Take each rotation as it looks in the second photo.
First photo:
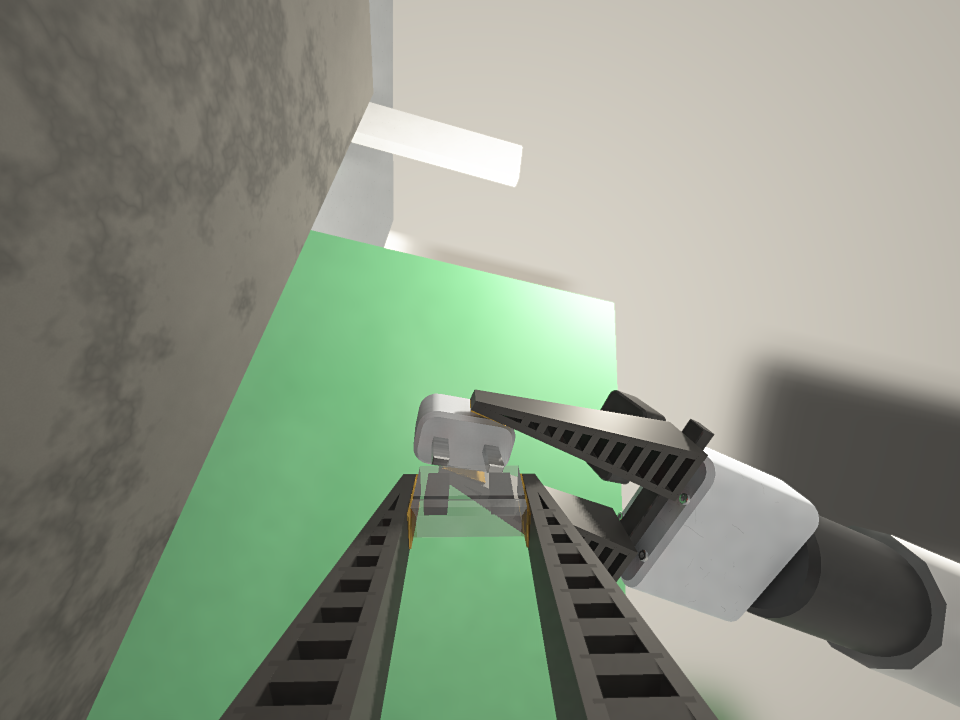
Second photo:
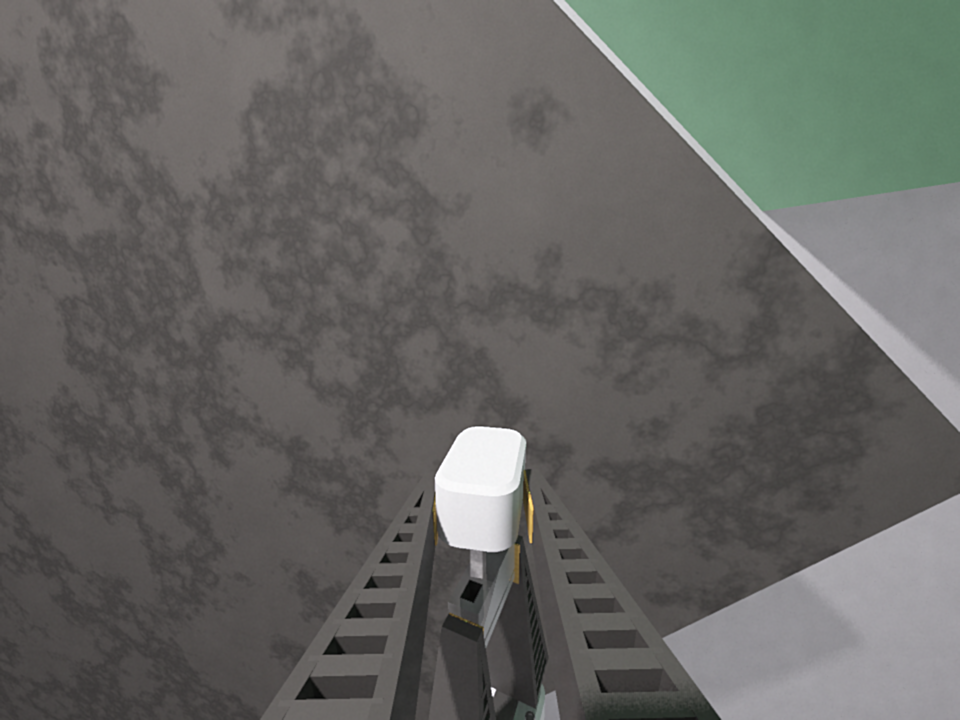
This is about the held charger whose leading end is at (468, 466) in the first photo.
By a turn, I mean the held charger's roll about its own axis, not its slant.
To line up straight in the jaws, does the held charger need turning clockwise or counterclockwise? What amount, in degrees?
Counterclockwise, 11.3 degrees

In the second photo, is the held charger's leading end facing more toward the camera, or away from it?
Away

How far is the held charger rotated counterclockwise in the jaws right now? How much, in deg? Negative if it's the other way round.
-11.3
